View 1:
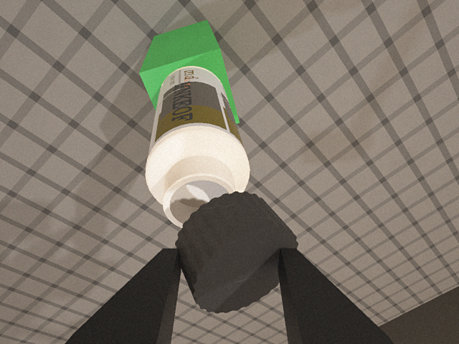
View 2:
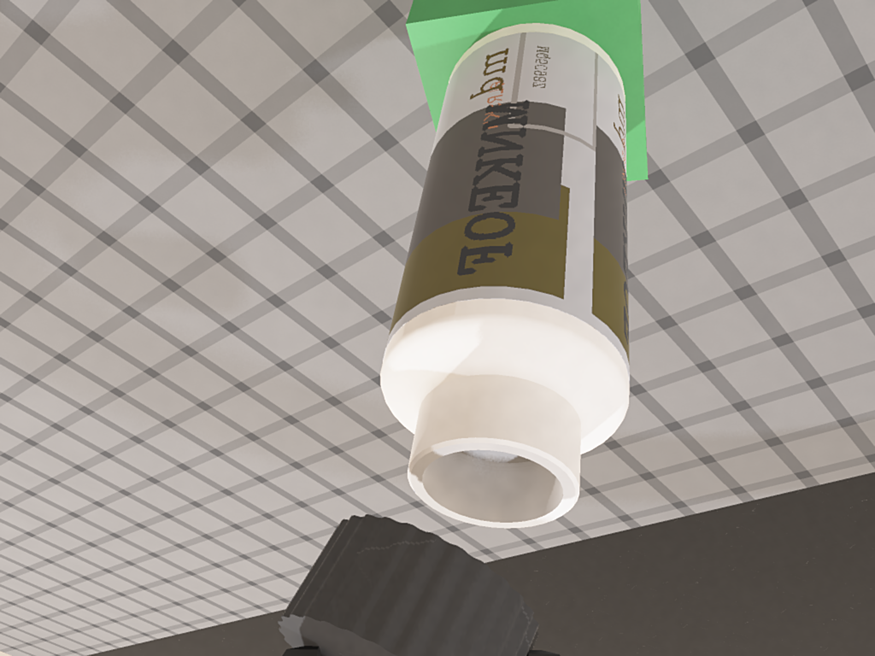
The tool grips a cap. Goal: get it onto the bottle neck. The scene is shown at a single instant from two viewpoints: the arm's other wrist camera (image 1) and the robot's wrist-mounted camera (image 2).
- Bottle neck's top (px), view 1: [201, 205]
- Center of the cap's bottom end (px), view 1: [225, 234]
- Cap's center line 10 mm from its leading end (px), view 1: [239, 256]
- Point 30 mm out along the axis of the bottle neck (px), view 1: [206, 273]
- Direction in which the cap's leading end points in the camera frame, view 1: [-0.43, -0.50, 0.75]
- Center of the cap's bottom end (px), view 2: [433, 583]
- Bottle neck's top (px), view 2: [491, 488]
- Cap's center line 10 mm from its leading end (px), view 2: [402, 644]
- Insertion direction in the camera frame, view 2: [0.14, -0.76, 0.64]
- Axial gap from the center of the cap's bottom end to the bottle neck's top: 16.7 mm
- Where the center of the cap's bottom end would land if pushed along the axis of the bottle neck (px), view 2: [448, 486]
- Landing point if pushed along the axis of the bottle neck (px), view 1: [220, 201]
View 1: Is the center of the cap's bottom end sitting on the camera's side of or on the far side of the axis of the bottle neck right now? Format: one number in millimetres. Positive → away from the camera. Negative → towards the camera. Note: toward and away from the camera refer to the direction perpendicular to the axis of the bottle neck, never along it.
-0.7
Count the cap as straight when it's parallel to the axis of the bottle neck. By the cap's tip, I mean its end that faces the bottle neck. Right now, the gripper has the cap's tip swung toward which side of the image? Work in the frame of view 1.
Left
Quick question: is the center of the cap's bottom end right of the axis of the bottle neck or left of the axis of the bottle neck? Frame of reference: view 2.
Left
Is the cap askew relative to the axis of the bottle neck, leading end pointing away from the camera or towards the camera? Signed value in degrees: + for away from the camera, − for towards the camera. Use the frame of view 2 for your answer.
-1
